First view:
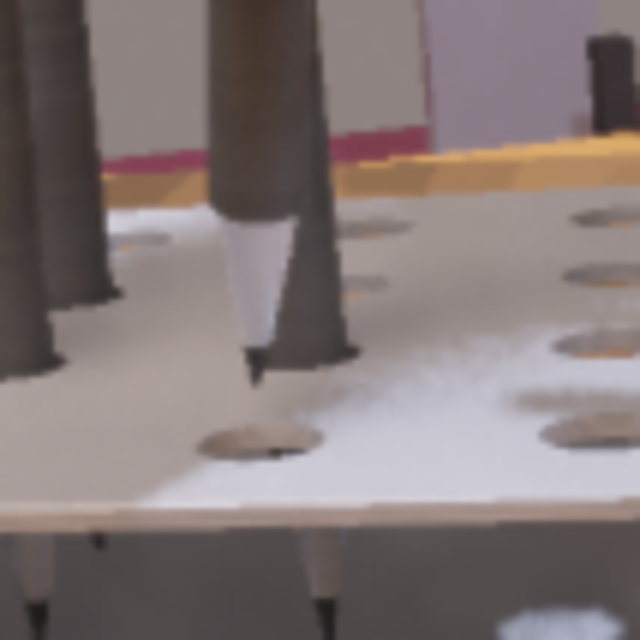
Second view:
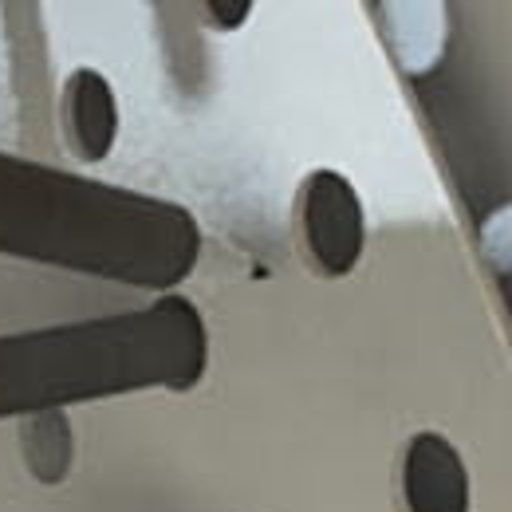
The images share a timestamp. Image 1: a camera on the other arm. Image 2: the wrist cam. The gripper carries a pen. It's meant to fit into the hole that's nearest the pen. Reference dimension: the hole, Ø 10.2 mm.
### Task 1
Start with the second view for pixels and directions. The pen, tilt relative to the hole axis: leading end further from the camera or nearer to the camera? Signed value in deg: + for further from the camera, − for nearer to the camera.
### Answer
16

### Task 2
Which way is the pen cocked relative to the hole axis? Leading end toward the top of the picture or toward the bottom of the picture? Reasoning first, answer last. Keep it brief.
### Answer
Leading end at (267, 274)
30 mm back along its center line: (81, 224)
If it were straight, that would be at (21, 321)
The difference has a component of 84.8 px toward the top of the picture
At about 11.74 px/mm, that's 84.8 / 11.74 = 7.2 mm
Its back end leans asin(7.2 / 30) = 14° that way, so its leading end points toward the bottom of the picture
So: Down

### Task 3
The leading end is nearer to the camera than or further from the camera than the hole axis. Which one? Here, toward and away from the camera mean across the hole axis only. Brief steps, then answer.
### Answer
The second view: leading end at (267, 274), hole at (326, 223)
The first view: leading end at (255, 384), hole at (260, 442)
Let g be the gap along the axis, d the offset away from the second view's camera, and s the offset downward in the second view
s ≈ 3.5 mm
In the second view it looks 6.4 mm out along the axis: 0.71 g + 0.7 d - 0.01 s = 6.4
In the first view it looks 4.6 mm out along the axis: 0.96 g + 0.24 d + 0.13 s = 4.6
Solving: g = 2.7 mm, d = 6.4 mm
So: Further

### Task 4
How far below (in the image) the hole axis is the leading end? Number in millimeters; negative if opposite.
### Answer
3.5
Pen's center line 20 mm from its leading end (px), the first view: (257, 170)
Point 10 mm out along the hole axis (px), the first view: (248, 316)
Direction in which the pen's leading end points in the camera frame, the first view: [0.03, 0.91, 0.42]
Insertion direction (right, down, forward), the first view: [0.10, 0.99, 0.07]
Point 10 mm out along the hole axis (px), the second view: (250, 238)
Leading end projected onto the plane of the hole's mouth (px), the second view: (287, 270)
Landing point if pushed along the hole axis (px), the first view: (258, 417)

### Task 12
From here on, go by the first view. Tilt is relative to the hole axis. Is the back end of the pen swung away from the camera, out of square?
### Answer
No

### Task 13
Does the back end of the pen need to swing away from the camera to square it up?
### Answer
Yes

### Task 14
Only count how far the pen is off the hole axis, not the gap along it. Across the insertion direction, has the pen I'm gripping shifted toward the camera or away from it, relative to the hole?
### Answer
It has shifted away from the camera.

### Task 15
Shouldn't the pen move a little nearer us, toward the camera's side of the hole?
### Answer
Yes
